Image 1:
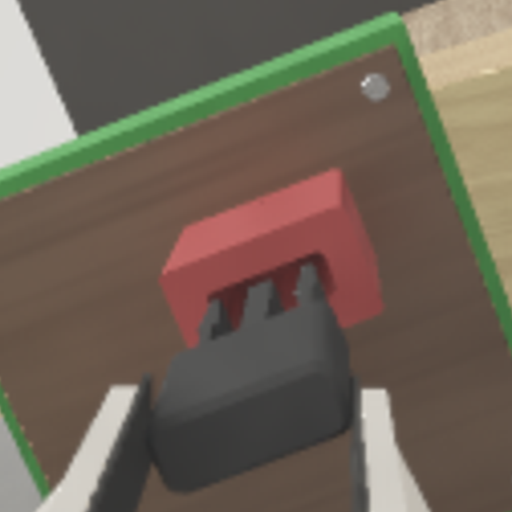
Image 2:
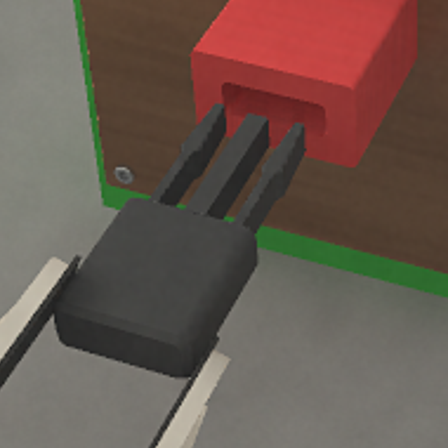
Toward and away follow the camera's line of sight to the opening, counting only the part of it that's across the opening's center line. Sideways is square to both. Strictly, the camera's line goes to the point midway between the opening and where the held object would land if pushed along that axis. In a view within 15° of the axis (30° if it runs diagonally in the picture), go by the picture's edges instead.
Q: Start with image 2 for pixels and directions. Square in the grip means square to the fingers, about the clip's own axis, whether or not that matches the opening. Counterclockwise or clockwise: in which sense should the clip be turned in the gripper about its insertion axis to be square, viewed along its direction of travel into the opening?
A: Clockwise
